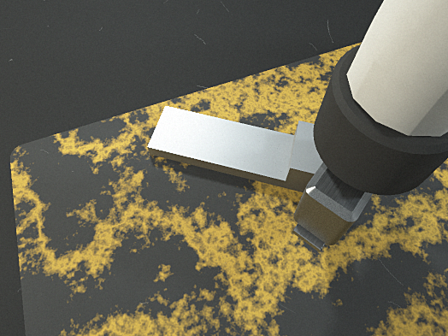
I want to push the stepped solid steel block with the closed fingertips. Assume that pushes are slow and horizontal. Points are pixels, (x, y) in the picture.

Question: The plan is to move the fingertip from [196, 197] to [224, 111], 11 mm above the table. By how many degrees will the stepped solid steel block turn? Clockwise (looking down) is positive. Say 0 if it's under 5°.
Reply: 48
